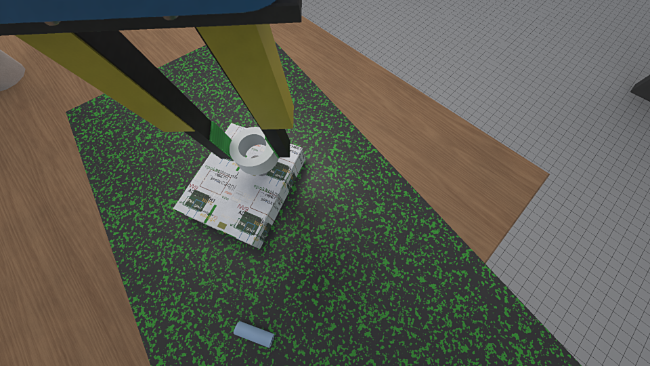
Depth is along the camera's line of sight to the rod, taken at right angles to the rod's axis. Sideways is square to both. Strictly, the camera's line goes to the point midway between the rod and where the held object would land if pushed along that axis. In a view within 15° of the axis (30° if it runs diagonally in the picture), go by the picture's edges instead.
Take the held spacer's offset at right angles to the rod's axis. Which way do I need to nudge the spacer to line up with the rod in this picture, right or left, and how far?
Left, 4.0 mm
